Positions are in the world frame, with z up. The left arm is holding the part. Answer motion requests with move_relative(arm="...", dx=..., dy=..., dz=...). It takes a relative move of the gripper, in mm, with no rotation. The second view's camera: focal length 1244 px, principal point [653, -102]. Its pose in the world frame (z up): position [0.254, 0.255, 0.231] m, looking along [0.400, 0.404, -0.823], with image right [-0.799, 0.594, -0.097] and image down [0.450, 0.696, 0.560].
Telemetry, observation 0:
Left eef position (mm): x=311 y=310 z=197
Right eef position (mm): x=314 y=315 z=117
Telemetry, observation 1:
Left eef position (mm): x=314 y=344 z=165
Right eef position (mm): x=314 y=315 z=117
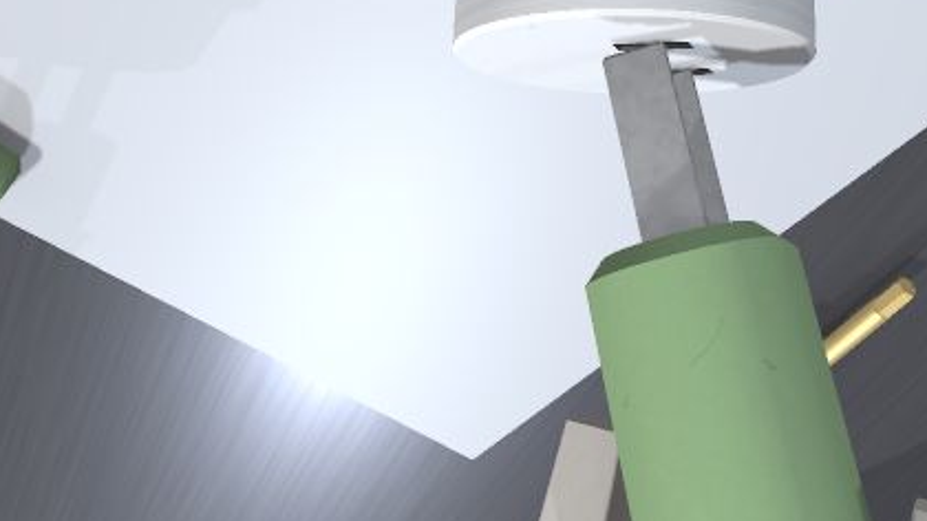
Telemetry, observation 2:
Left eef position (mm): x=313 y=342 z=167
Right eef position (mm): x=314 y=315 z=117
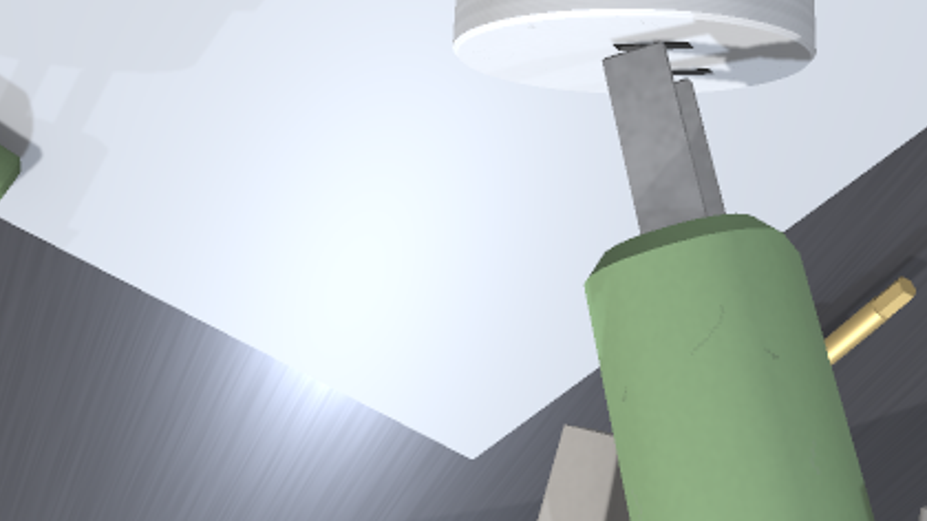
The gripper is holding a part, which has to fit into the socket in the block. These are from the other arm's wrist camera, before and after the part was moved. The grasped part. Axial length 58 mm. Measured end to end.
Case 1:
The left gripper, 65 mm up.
move_relative(arm="left", dx=0, dy=0, dz=65)
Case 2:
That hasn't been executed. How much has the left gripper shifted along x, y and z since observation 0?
x=2 y=32 z=-30
